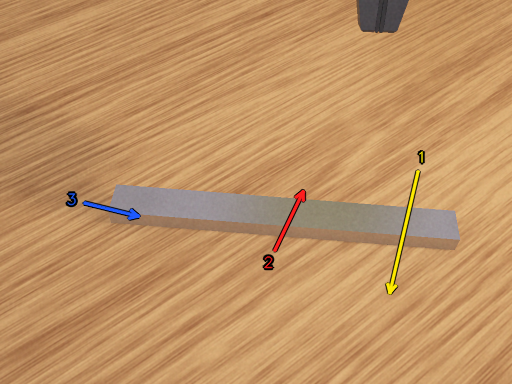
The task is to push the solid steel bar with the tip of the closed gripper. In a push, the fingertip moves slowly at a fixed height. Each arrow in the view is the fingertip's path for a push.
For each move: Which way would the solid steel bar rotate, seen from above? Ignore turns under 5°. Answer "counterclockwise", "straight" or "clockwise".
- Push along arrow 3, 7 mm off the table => straight
